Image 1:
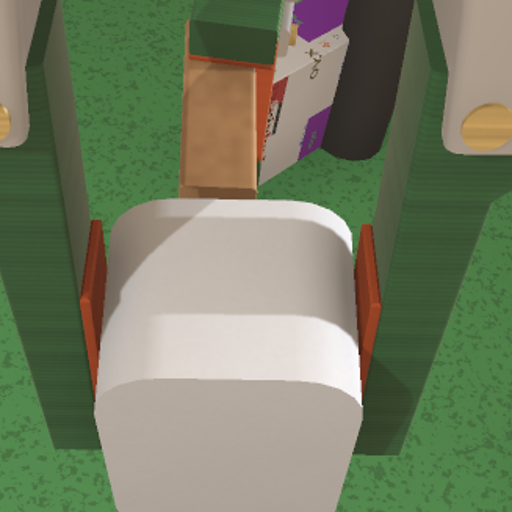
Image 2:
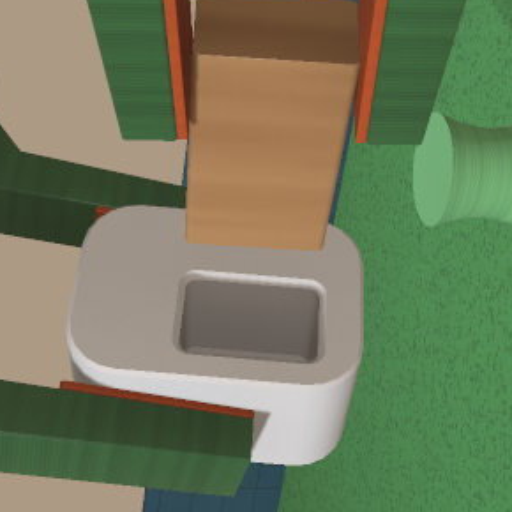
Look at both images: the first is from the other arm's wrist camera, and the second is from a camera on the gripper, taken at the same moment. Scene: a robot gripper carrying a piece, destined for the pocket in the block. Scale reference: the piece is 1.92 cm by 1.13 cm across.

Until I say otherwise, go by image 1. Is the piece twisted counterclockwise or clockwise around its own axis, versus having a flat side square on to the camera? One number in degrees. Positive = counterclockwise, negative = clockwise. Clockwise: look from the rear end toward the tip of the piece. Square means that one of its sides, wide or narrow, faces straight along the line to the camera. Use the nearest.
2
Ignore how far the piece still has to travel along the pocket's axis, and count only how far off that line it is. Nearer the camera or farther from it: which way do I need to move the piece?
Farther from it.
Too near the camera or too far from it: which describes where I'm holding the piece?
Too near the camera.
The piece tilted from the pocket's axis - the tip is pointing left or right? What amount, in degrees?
0°
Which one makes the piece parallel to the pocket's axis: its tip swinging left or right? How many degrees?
0°
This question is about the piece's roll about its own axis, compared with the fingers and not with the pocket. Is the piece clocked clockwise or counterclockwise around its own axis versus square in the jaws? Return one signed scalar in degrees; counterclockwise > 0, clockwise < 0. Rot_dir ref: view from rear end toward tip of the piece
0
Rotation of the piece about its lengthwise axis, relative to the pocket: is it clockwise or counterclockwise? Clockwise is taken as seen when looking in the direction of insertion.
counterclockwise
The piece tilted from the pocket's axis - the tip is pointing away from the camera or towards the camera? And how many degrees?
1° towards
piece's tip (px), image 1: (215, 231)
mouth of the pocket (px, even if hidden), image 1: (256, 324)
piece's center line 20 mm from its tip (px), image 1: (216, 135)
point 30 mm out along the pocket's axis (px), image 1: (256, 167)
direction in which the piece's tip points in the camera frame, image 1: [-0.01, 0.87, -0.49]
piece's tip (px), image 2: (254, 215)
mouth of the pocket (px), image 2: (250, 315)
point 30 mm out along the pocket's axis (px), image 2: (263, 190)
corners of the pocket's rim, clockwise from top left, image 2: (186, 274), (320, 286), (318, 358), (177, 346)
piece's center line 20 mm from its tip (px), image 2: (266, 119)
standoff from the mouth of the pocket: 16 mm
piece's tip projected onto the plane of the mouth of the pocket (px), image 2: (249, 279)
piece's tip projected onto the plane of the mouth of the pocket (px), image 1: (213, 320)
